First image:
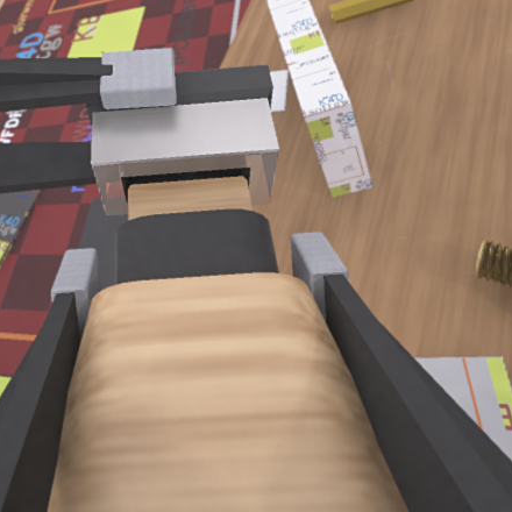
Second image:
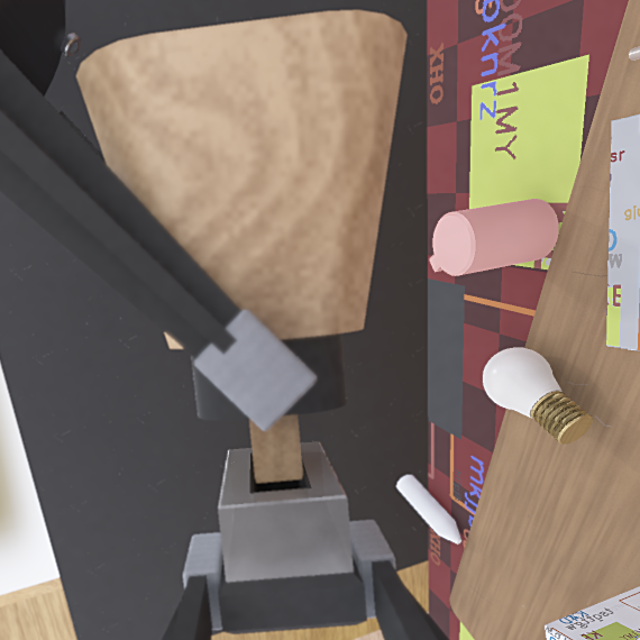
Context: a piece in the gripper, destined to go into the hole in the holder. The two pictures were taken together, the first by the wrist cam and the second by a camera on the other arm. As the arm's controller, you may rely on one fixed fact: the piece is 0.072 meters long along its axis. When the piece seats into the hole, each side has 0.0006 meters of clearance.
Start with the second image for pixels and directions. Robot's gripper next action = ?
It's lined up and straight, so guide it straight in.

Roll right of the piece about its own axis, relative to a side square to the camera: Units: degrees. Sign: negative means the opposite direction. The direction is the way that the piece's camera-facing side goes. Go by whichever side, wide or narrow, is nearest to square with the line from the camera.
0.9
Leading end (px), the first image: (187, 190)
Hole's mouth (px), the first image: (186, 185)
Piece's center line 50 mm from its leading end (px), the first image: (214, 462)
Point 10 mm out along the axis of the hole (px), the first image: (190, 227)
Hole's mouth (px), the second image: (277, 468)
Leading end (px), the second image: (276, 462)
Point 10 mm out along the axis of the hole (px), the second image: (272, 421)
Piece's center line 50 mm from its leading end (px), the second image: (253, 218)
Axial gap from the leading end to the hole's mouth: 1 mm
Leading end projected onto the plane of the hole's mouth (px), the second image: (277, 468)
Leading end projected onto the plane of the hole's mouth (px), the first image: (186, 185)
